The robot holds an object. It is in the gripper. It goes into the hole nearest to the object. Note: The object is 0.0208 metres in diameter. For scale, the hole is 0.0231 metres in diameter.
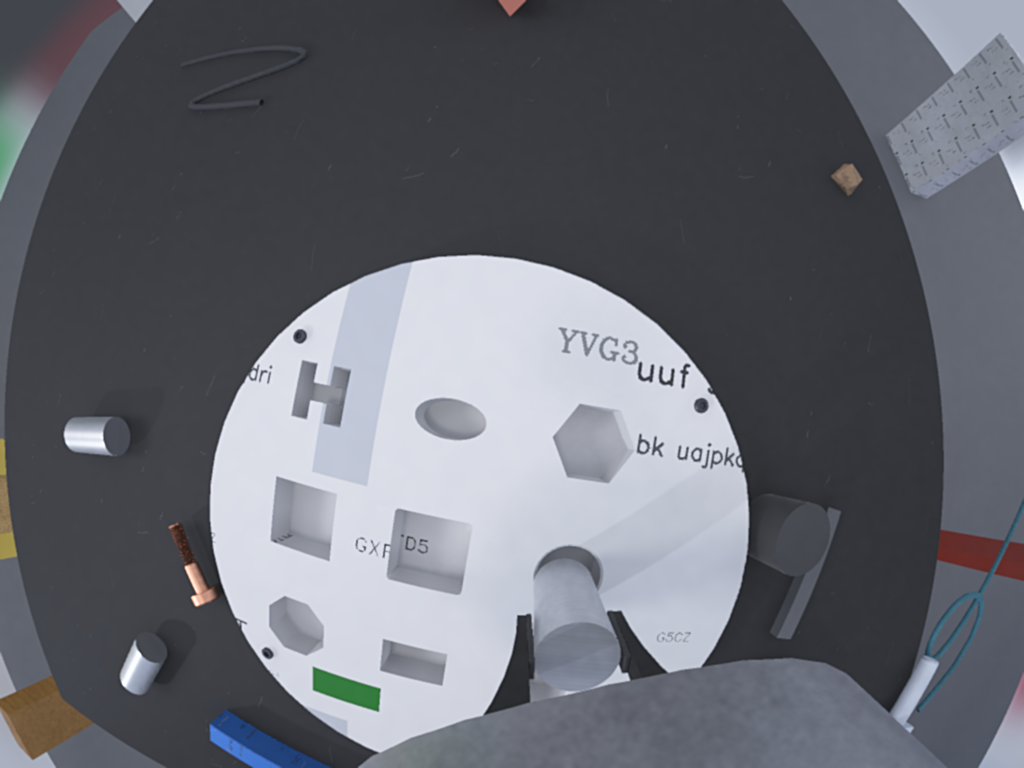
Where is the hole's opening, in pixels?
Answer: (568, 576)

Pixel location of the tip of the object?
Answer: (563, 585)

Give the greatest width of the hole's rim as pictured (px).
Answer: 66

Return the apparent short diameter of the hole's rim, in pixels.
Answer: 58

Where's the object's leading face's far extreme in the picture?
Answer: (571, 610)

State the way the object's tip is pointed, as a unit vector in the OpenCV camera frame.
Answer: [0.05, 0.11, 0.99]

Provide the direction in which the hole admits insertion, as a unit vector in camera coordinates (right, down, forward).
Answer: [0.01, 0.11, 0.99]

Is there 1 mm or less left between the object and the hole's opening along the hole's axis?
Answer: Yes

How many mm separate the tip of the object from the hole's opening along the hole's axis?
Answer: 0.6 mm

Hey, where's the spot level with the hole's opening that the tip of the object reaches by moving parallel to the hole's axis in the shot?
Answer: (562, 585)

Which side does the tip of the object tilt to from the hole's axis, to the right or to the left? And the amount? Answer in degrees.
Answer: 2° right

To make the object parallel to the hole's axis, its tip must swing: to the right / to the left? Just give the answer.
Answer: Left

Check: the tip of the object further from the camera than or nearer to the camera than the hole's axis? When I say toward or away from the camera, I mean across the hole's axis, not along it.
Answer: Further

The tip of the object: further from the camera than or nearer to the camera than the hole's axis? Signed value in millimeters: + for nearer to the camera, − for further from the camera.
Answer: -2.3
